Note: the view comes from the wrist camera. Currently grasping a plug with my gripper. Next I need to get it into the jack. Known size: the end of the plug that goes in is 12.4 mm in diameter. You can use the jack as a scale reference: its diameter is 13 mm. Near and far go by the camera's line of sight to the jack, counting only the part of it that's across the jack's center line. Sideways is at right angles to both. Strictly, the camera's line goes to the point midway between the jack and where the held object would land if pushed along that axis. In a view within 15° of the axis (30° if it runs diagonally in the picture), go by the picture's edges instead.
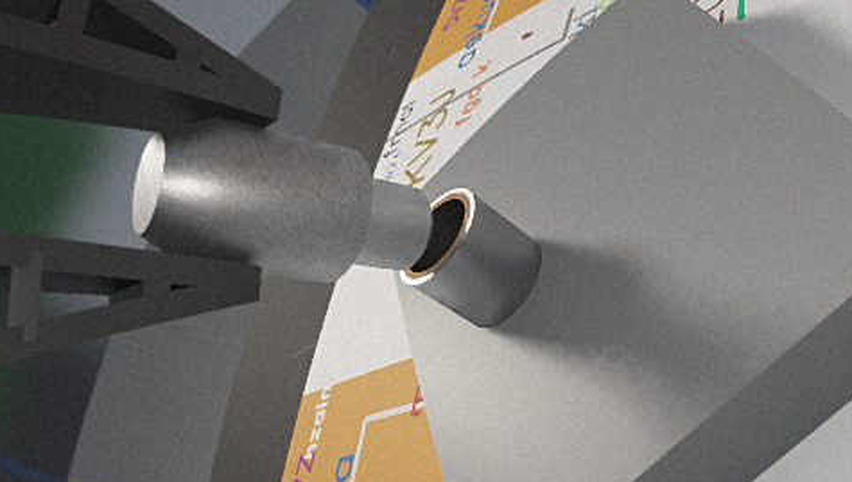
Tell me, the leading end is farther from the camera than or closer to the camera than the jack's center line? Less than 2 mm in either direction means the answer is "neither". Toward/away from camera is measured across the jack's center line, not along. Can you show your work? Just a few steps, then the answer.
Leading end at (415,230), jack at (435,235)
Gap along the axis ≈ 3.7 mm
Pushed straight in, it lands at (434,243)
Its miss has a component of 3.5 px closer to the camera
Scale that way ≈ 2.94 px/mm
Offset = 3.5 / 2.94 = 1.2 mm
Answer: neither
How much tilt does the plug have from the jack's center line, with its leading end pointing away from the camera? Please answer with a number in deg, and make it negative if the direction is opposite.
+12
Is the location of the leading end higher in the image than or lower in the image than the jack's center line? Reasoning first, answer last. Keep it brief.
Leading end at (415,230), jack at (435,235)
Gap along the axis ≈ 3.7 mm
Pushed straight in, it lands at (434,243)
Its miss has a component of 7.6 px down in the image
Scale that way ≈ 6.7 px/mm
Offset = 7.6 / 6.7 = 1.1 mm
Answer: Lower
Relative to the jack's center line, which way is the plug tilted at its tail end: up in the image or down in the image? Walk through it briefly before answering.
Leading end at (415,230)
30 mm back along its center line: (231,197)
If it were straight, that would be at (252,119)
The difference has a component of 74.4 px down in the image
At about 7.96 px/mm, that's 74.4 / 7.96 = 9.3 mm
Its tail end leans asin(9.3 / 30) = 18° that way, so its leading end points up in the image
Answer: Down
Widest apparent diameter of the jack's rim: 86 px
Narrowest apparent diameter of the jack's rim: 38 px
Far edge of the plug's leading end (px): (401,223)
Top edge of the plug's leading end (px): (425,203)
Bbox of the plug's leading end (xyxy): [398, 202, 433, 259]
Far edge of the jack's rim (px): (420,225)
